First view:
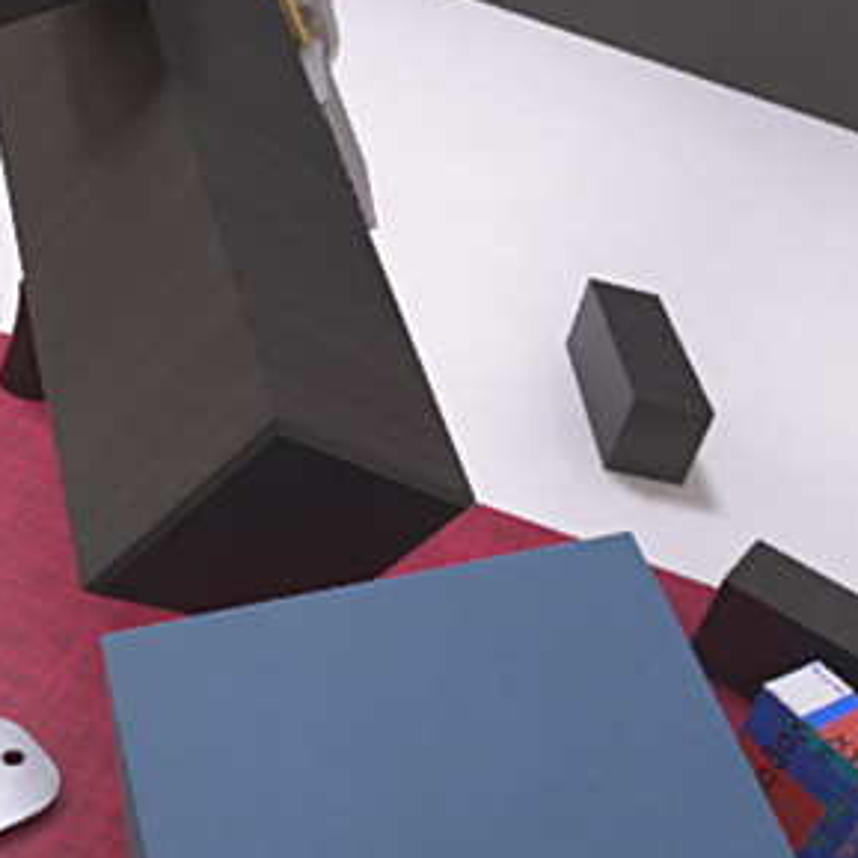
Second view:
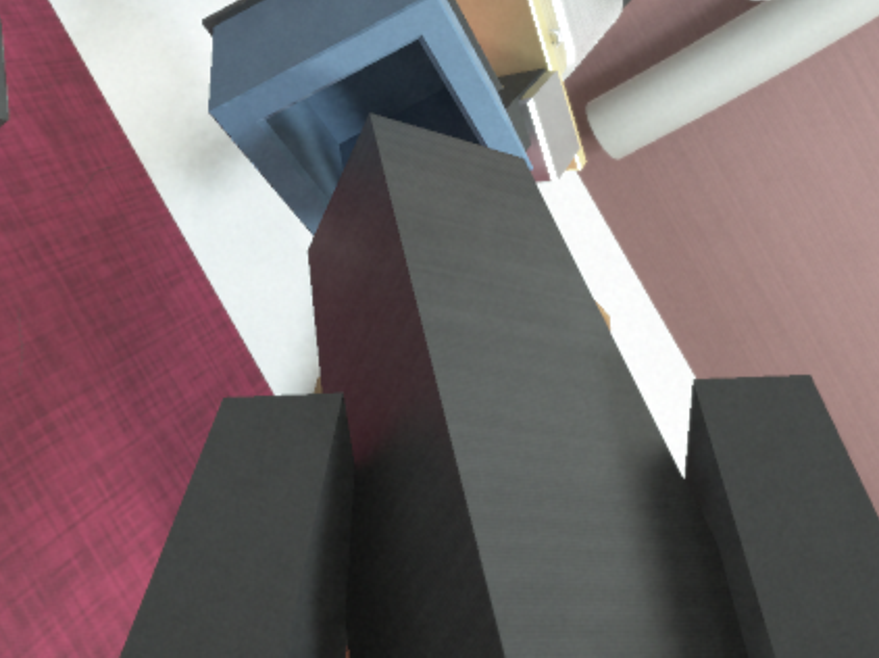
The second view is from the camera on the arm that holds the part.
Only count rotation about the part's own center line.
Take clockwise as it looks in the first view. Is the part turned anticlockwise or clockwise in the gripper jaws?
anticlockwise
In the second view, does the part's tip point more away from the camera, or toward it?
away
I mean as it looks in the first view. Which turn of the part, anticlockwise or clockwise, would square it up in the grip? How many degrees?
29° clockwise
